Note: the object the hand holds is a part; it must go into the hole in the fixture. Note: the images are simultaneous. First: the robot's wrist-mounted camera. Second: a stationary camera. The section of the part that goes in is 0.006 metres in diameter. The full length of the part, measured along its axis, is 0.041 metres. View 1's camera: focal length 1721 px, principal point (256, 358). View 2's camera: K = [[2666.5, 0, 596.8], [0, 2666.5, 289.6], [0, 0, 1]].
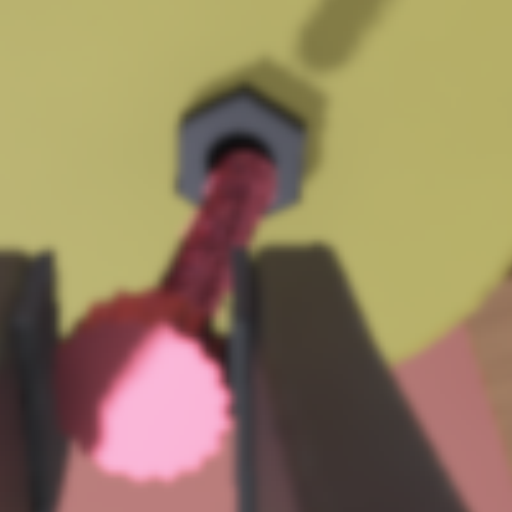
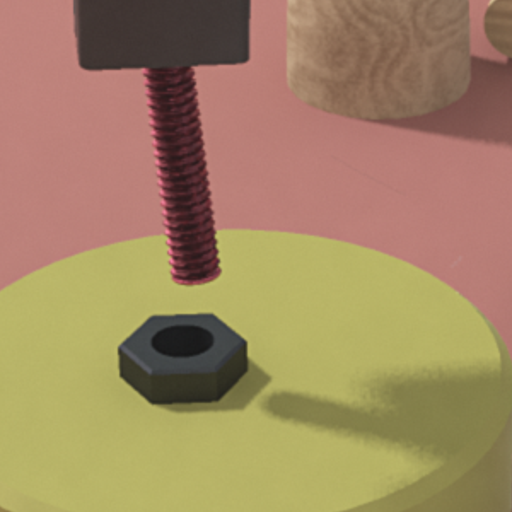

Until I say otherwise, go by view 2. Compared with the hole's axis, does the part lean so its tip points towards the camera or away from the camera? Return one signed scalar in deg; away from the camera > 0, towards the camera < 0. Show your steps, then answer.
Tip at (196, 276)
20 mm back along its center line: (174, 113)
If it were straight, that would be at (190, 122)
The difference has a component of 12.8 px away from the camera
At about 4.02 px/mm, that's 12.8 / 4.02 = 3.2 mm
Its rear end leans asin(3.2 / 20) = 9° that way, so its tip points towards the camera
Answer: -9
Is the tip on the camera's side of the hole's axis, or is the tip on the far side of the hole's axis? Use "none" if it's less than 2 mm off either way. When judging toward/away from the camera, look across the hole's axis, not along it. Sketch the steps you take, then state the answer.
View 2: tip at (196, 276), hole at (182, 341)
View 1: tip at (247, 179), hole at (239, 165)
Let g be the gap along the axis, d the offset away from view 2's camera, and s the offset to the right in view 2
s ≈ 1.9 mm
In view 2 it looks 7.4 mm out along the axis: 0.85 g + 0.52 d = 7.4
In view 1 it looks 1.0 mm across the axis (right is positive): -1.0 d - 0.09 s = 1.0
Solving: g = 9.4 mm, d = -1.2 mm
Answer: none
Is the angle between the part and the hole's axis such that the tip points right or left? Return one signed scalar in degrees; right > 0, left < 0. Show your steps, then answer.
Tip at (196, 276)
20 mm back along its center line: (174, 113)
If it were straight, that would be at (190, 122)
The difference has a component of 15.8 px left
At about 8.99 px/mm, that's 15.8 / 8.99 = 1.8 mm
Its rear end leans asin(1.8 / 20) = 5° that way, so its tip points right
Answer: +5
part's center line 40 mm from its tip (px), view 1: (140, 392)
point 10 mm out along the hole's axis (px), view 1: (234, 200)
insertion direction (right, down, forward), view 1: [0.04, -0.44, 0.90]
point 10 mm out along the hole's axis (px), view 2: (179, 267)
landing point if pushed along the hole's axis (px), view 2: (199, 345)
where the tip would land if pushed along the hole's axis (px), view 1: (251, 148)
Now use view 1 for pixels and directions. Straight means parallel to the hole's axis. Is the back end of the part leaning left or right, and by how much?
Left, 9°
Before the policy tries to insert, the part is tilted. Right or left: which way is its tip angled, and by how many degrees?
Right, 9 degrees
